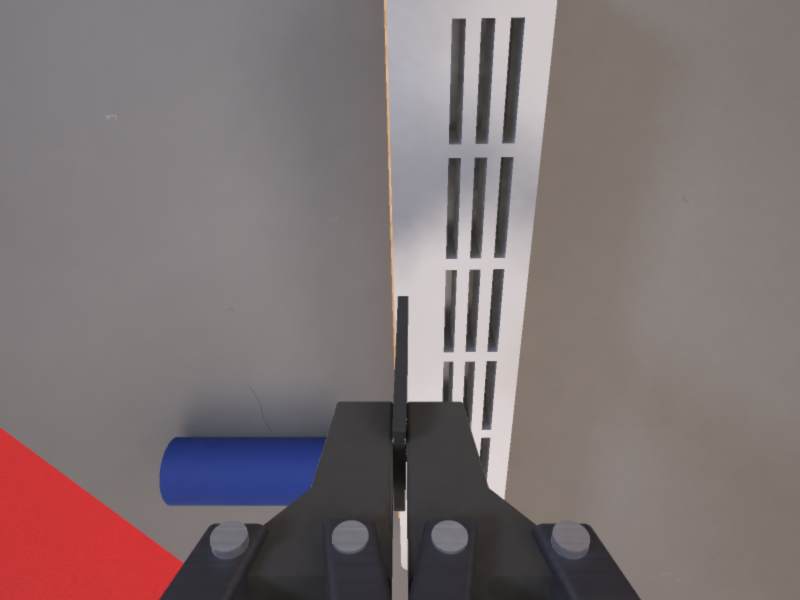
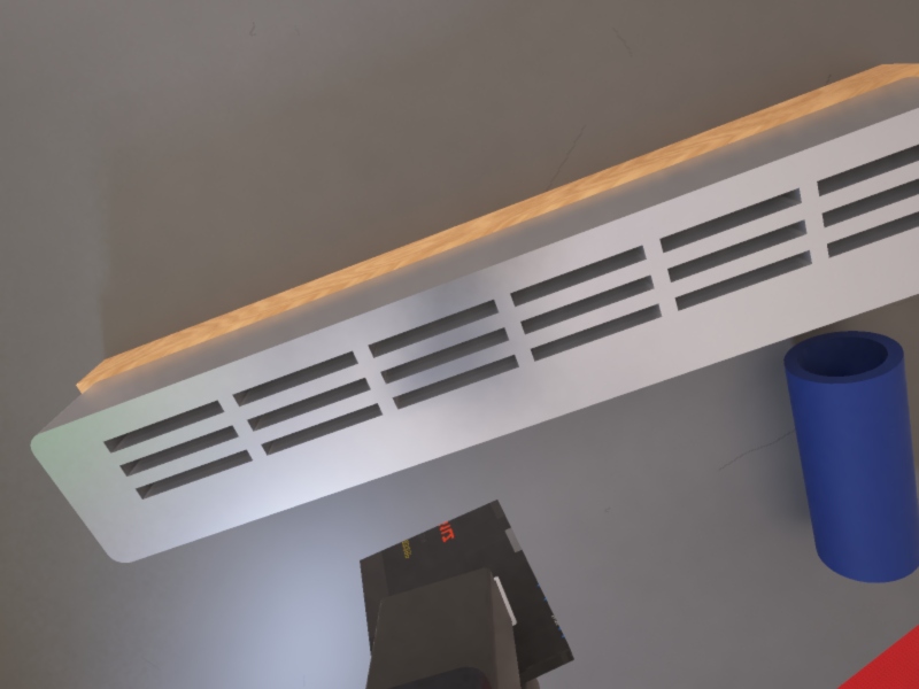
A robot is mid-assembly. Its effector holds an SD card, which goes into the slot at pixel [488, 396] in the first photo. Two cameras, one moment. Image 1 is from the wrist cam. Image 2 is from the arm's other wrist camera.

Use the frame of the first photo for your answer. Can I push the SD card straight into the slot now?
Not yet. Swing the SD card's rear end 2.9 degrees to the right and 10.4 degrees toward the viewer, pivoting on its leading end. Shift the SD card 18.6 mm to the right and 39.9 mm away from the viewer. Then slide it straight in.
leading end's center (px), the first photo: [403, 339]
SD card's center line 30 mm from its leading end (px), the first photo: [399, 464]
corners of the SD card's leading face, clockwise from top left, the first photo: [397, 295], [408, 295], [407, 377], [398, 377]
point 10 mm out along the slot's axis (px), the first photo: [494, 421]
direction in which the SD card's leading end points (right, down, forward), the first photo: [0.02, -0.65, 0.76]
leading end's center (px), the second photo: [431, 533]
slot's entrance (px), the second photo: [577, 276]
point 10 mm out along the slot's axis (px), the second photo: [589, 293]
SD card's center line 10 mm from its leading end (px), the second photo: [443, 574]
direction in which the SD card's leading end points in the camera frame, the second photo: [-0.22, -0.34, 0.92]
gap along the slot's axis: 25.7 mm
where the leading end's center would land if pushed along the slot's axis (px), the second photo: [432, 449]
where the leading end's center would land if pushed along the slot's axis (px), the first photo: [402, 281]
